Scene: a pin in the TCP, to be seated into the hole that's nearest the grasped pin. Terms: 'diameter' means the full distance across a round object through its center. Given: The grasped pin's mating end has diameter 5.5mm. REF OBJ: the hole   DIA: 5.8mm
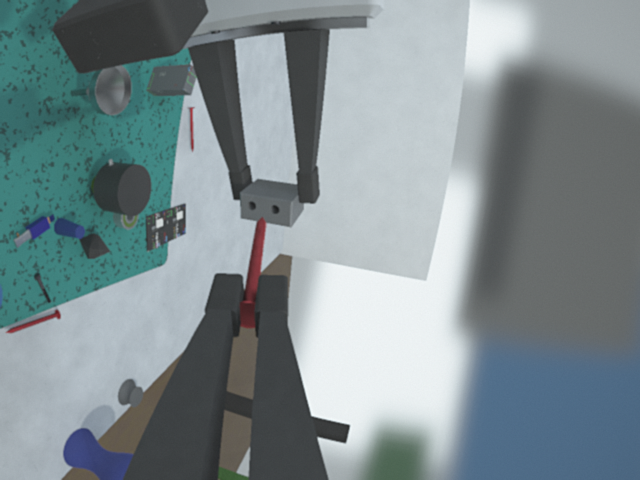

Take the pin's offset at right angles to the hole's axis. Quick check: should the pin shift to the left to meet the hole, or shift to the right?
It should shift to the left.
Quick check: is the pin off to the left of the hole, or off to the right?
It's off to the right.
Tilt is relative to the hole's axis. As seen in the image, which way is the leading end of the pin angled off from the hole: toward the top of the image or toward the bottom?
top
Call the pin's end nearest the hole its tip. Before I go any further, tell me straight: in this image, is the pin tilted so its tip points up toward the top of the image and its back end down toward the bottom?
Yes
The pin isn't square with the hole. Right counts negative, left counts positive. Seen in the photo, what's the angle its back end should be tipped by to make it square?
17°
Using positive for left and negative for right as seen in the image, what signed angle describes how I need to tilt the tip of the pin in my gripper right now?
-17°
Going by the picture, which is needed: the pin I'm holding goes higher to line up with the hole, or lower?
lower
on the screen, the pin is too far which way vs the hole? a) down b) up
b
